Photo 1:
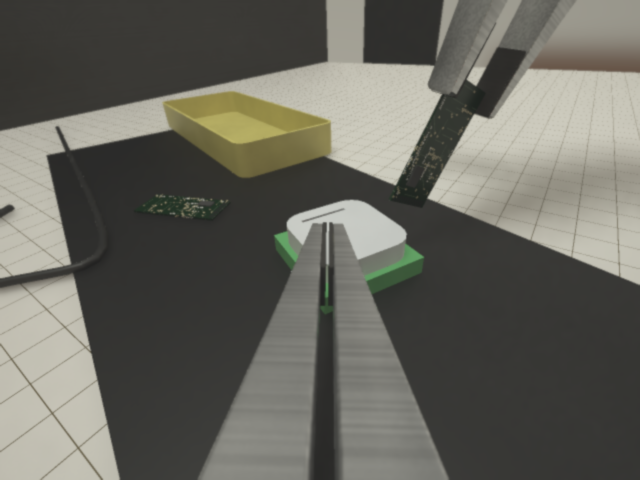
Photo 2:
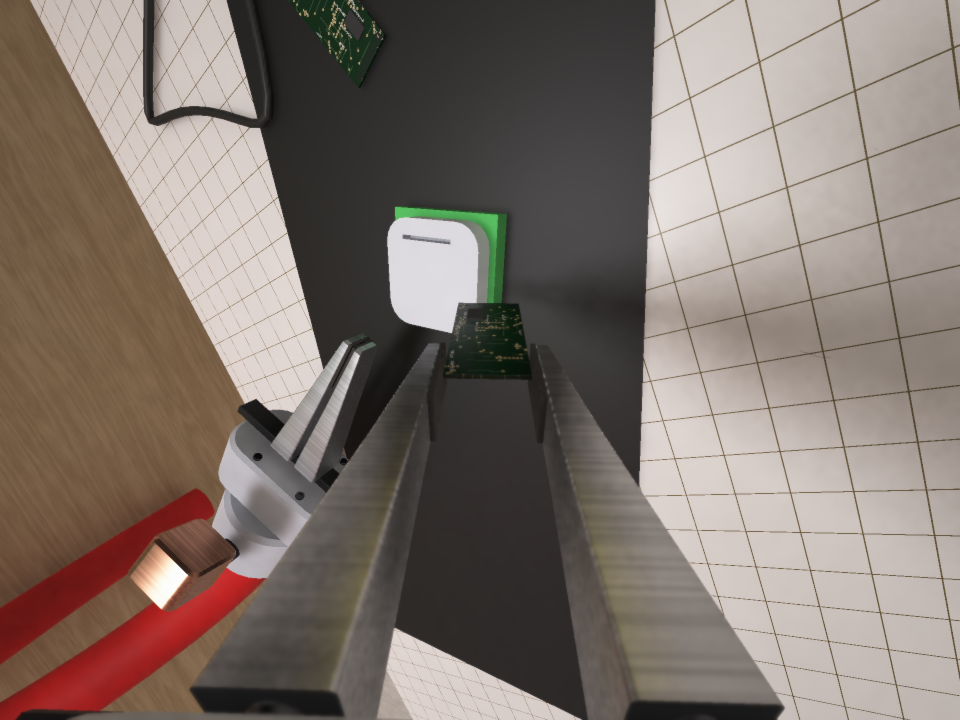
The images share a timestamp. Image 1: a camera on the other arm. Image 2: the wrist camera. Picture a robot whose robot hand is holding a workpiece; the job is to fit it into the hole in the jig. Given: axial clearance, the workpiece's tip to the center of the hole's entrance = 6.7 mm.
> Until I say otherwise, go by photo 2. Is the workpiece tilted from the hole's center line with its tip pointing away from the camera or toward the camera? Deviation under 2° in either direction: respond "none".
Away
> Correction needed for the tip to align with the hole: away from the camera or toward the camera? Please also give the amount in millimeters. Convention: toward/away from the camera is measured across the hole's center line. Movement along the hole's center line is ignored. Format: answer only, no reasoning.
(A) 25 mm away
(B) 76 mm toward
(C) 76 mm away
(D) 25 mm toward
A
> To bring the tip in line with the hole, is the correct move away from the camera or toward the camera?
Away
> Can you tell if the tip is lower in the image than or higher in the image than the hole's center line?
Lower
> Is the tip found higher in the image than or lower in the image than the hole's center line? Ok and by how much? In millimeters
Lower, 36 mm
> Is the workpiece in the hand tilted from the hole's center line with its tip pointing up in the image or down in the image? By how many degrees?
Up, 13°
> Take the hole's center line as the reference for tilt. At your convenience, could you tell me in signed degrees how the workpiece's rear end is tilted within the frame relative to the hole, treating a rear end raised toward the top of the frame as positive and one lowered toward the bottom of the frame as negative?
-13°
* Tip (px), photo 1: [405, 203]
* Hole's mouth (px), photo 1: [323, 215]
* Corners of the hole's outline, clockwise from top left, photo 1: [301, 220], [343, 208], [345, 209], [302, 222]
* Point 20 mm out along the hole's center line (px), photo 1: [322, 181]
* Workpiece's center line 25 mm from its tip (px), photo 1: [429, 160]
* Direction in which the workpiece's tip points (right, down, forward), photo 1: [-0.38, 0.85, 0.37]
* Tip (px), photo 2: [488, 304]
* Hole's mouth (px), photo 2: [425, 239]
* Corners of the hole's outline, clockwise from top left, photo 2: [402, 234], [450, 239], [450, 244], [402, 238]
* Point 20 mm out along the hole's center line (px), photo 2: [398, 244]
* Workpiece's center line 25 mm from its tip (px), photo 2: [488, 326]
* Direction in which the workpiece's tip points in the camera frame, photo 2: [0.02, -0.46, 0.89]
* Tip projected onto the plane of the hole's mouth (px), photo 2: [495, 301]
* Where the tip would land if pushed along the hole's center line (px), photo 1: [404, 215]
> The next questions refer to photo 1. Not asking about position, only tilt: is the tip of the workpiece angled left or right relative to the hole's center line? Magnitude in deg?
Left, 23°
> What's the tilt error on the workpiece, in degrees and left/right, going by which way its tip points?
23° left
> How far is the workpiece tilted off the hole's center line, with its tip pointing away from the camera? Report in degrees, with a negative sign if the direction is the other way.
-13
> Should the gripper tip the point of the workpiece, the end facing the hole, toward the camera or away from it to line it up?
Away from it
